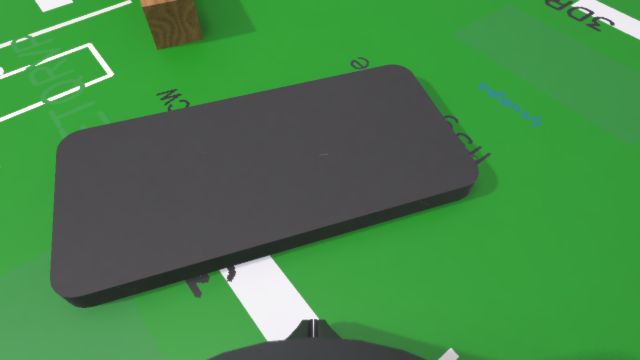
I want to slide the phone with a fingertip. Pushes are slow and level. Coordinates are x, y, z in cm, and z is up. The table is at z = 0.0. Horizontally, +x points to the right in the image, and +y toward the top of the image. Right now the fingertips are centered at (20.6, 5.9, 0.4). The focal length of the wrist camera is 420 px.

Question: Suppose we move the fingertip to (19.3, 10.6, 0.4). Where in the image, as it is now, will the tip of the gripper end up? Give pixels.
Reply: (277, 193)

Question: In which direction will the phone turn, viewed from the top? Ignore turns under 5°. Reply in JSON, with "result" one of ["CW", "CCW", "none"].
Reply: {"result": "none"}

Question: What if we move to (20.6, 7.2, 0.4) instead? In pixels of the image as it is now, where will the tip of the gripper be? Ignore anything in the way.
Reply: (313, 287)

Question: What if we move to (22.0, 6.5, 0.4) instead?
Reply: (362, 311)

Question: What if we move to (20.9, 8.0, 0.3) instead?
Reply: (323, 264)
